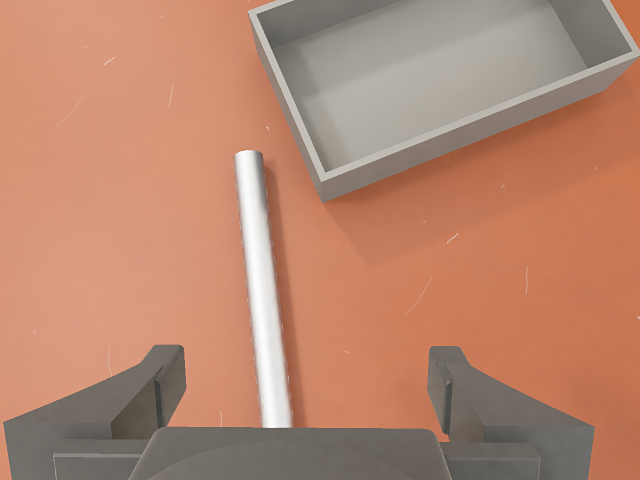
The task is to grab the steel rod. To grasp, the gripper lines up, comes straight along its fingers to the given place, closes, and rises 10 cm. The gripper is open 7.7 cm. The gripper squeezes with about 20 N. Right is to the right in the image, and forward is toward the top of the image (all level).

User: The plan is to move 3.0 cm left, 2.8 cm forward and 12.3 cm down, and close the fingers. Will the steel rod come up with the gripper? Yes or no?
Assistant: No

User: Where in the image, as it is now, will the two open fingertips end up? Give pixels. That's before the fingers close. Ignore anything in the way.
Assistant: (193, 308) and (329, 309)

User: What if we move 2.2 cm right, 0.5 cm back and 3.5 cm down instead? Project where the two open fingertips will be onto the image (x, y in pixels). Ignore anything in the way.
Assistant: (267, 379) and (469, 380)

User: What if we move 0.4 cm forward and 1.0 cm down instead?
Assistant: (193, 354) and (421, 355)
